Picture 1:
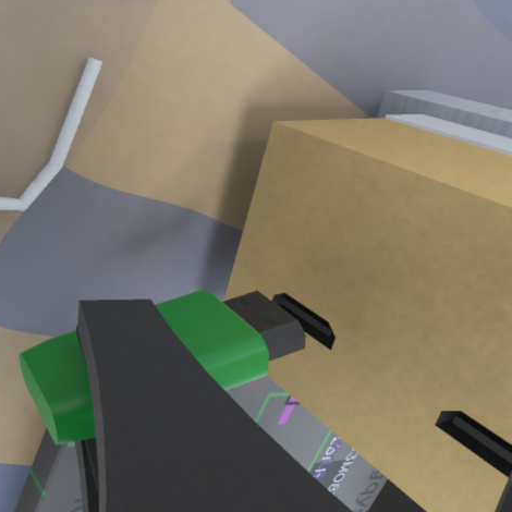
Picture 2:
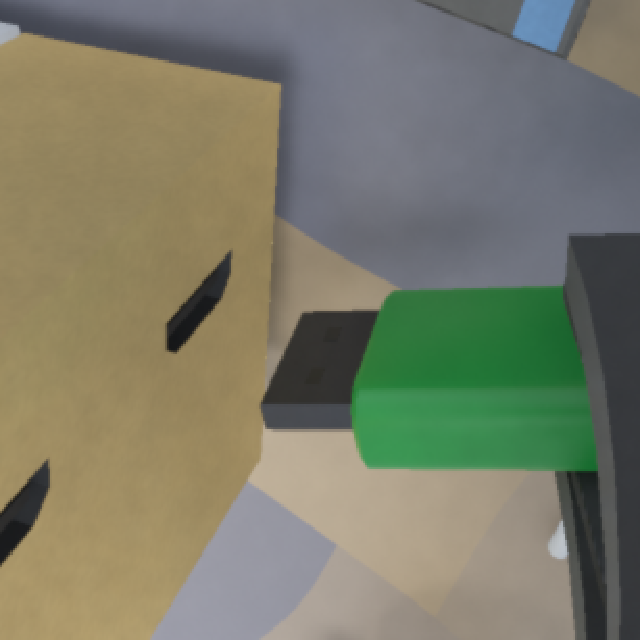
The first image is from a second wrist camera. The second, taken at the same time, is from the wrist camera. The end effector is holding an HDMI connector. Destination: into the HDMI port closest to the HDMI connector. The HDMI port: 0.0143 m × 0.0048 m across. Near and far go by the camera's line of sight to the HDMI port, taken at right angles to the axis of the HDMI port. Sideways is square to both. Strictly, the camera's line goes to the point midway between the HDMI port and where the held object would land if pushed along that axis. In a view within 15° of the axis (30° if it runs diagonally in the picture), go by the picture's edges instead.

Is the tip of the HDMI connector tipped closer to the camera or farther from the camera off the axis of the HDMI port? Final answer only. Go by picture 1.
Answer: Closer
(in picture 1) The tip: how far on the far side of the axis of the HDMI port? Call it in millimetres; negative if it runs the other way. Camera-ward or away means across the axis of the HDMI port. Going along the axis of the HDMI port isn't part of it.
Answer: -4.1
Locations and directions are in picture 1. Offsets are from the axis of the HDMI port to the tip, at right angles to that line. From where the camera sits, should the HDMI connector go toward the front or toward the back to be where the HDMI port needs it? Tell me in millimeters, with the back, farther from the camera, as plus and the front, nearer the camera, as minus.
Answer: +4.1 mm
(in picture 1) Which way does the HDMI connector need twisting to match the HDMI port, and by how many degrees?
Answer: Clockwise, 3°
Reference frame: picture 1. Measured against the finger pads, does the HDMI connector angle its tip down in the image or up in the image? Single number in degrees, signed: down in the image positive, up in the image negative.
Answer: -10
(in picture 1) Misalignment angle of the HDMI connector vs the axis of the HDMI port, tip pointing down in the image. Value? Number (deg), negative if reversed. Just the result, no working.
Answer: -7
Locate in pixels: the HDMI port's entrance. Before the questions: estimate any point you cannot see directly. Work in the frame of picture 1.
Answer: (302, 317)
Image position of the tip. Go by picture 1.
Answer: (277, 314)
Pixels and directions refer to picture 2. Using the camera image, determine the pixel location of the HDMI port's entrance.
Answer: (200, 304)
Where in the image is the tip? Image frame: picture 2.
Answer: (285, 375)
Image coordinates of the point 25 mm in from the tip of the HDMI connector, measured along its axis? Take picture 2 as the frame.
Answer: (550, 372)
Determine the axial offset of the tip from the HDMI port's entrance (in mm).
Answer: 10.0 mm
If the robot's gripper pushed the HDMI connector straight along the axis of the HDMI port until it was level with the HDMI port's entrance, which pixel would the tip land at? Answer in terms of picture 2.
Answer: (189, 349)
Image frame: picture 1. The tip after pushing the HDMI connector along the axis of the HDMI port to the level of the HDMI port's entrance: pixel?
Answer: (317, 306)
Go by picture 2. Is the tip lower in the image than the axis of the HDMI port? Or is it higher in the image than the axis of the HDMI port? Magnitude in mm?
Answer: Lower, 4.2 mm
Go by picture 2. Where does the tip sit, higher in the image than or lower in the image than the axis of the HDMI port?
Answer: Lower
